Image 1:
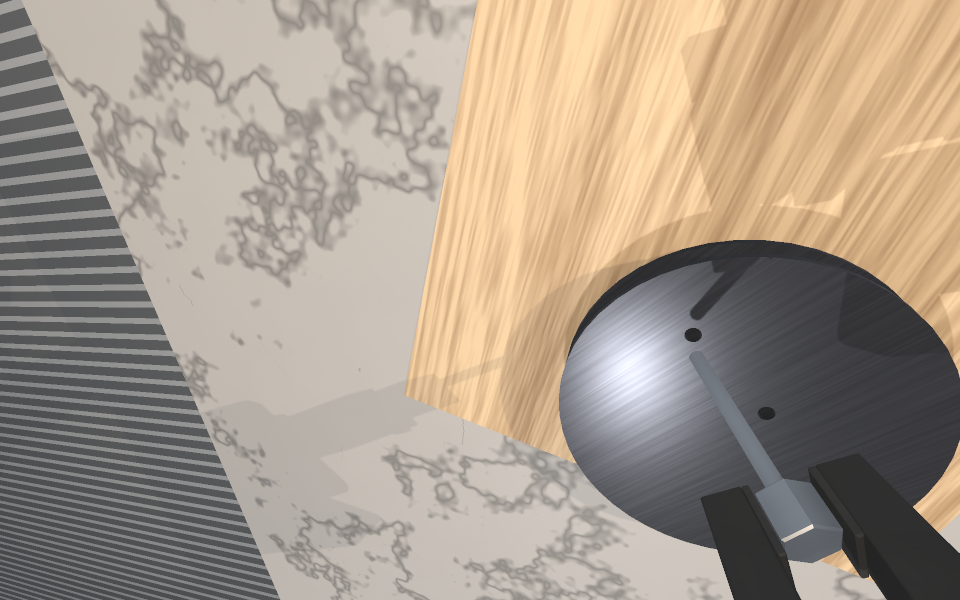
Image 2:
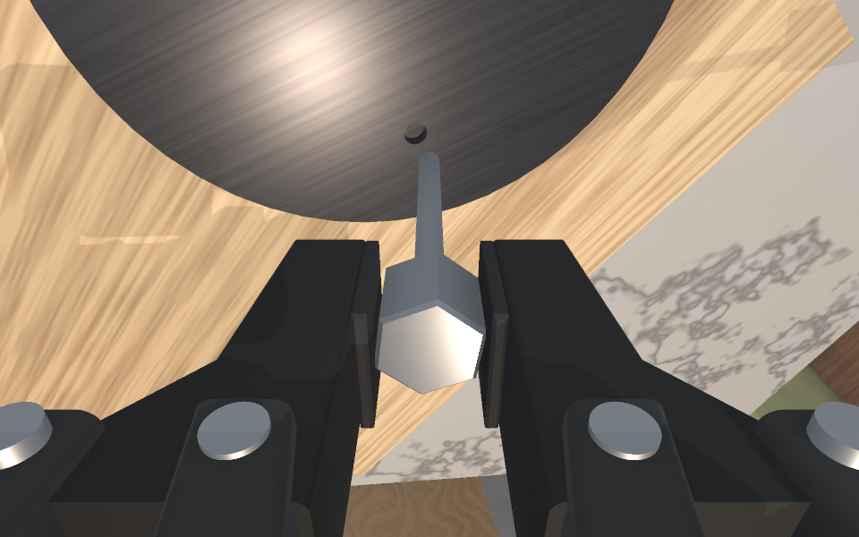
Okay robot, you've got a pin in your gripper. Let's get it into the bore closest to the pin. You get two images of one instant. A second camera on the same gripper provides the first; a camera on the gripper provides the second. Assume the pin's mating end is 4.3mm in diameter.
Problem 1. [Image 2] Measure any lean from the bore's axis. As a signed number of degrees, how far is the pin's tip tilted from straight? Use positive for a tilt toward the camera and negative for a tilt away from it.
-16°
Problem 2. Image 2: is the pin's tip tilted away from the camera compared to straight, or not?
yes
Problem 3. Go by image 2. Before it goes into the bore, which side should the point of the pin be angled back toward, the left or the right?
It should be angled back toward the left.
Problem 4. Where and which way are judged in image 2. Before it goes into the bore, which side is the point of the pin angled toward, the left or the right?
It's angled toward the right.
